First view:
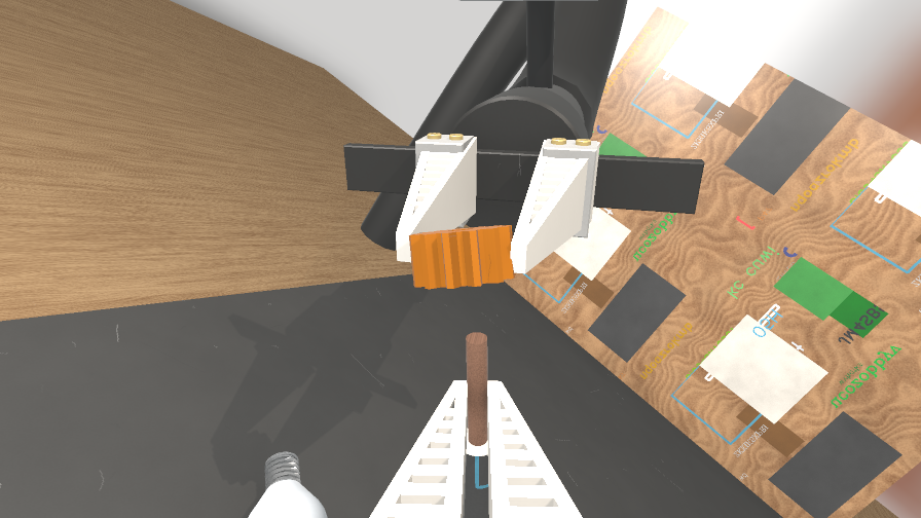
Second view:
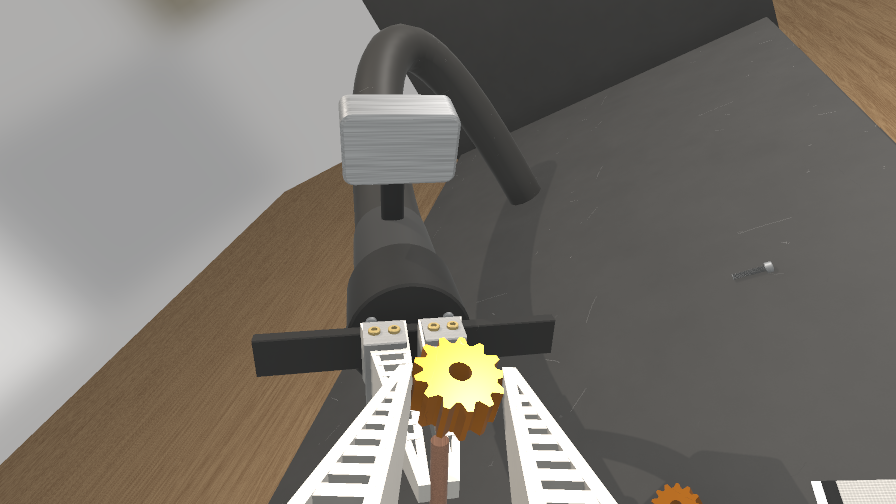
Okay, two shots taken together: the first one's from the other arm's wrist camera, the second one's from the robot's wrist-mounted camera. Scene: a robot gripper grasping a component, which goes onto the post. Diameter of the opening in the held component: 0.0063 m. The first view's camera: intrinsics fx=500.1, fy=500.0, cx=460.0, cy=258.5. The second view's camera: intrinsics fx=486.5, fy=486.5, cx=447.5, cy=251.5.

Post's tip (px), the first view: [476, 338]
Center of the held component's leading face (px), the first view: [464, 280]
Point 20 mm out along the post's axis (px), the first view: [475, 265]
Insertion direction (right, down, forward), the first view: [0.02, 0.91, 0.41]
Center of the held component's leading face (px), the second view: [452, 400]
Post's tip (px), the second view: [439, 440]
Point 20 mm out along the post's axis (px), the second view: [441, 380]
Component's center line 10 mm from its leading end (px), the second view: [458, 376]
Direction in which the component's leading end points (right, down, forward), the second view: [-0.17, 0.80, 0.57]
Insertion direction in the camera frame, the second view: [-0.03, 0.95, 0.30]
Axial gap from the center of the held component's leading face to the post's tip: 15 mm
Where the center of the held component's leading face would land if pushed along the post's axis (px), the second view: [450, 445]
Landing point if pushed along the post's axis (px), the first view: [465, 332]
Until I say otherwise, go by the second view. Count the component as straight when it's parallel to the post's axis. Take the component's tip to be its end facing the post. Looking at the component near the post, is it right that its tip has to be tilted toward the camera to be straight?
Yes
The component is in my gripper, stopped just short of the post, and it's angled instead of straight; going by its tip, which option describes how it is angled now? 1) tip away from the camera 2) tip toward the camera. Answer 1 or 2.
1
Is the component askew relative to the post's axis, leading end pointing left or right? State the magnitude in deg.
8° left
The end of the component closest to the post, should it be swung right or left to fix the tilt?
It should be swung right.
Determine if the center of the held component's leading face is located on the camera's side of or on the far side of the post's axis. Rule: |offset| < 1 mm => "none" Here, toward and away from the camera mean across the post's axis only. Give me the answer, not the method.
Camera's side
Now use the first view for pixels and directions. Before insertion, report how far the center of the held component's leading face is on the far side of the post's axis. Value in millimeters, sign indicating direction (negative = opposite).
3
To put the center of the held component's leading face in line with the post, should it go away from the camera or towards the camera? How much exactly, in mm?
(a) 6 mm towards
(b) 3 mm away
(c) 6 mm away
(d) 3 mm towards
d
